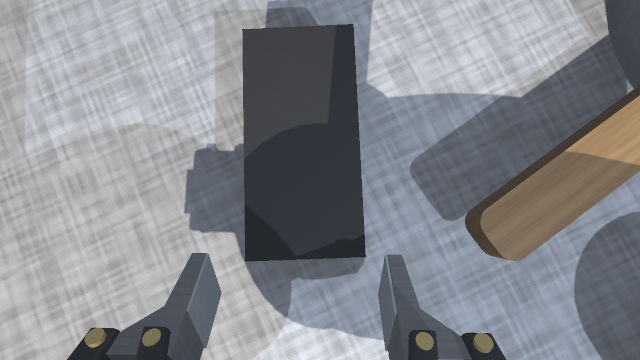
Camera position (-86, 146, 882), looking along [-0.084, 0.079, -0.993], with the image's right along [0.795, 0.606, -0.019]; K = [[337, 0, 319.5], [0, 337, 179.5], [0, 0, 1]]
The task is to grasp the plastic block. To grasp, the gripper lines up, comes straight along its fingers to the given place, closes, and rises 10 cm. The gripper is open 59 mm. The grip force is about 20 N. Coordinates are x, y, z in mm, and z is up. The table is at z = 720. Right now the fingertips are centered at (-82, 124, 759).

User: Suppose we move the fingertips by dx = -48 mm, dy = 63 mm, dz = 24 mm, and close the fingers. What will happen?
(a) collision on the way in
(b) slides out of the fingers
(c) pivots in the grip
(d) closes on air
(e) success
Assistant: d

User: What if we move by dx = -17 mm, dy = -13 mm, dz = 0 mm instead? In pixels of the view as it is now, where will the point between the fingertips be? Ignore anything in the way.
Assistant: (239, 273)

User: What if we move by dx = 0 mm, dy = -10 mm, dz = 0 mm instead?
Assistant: (280, 298)

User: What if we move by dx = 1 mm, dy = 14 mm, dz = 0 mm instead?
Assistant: (324, 245)
